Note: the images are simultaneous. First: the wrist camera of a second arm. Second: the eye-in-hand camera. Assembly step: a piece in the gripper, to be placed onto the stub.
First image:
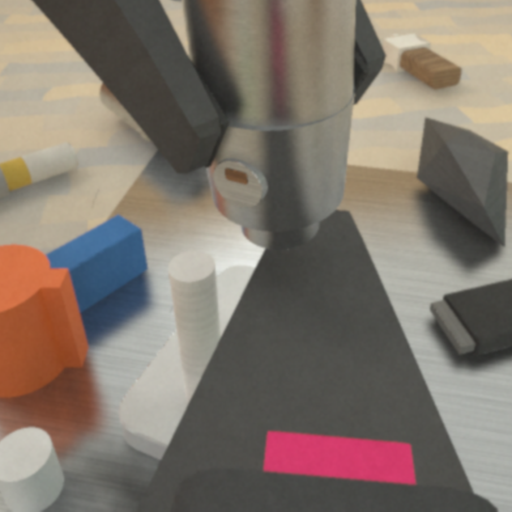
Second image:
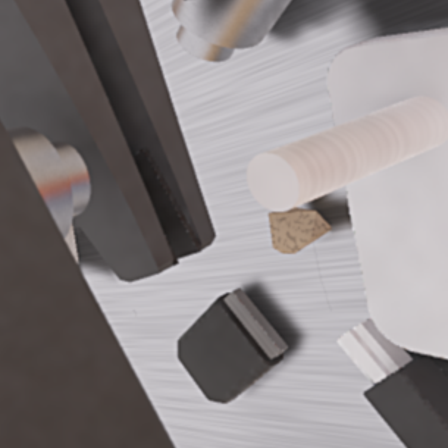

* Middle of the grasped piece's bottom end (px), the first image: (280, 224)
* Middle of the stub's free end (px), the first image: (191, 265)
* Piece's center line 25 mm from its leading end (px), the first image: (275, 130)
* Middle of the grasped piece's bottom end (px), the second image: (65, 178)
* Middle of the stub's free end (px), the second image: (272, 182)
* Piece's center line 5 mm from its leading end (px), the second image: (48, 182)
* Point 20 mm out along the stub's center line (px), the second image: (207, 208)
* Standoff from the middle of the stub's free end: 31 mm
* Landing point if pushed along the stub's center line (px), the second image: (160, 146)
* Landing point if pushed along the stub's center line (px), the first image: (280, 319)
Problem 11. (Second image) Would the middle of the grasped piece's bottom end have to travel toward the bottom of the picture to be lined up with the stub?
Yes
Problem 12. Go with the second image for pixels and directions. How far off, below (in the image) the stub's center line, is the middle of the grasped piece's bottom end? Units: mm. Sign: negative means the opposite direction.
-17
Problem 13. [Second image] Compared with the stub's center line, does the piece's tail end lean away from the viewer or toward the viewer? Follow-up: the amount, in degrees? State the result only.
2.2 degrees toward
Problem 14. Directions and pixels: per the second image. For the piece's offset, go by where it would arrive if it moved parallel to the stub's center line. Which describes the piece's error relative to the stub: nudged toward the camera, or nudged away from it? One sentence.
It's nudged away from the camera.
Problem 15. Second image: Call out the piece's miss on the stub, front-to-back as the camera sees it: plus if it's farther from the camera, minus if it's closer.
+28 mm
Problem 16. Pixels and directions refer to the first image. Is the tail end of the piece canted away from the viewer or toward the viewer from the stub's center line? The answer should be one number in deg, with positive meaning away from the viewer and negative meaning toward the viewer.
-1.1
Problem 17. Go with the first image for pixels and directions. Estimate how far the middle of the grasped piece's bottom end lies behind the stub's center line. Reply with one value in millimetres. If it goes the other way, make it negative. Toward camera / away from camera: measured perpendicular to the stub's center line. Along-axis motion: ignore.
-23
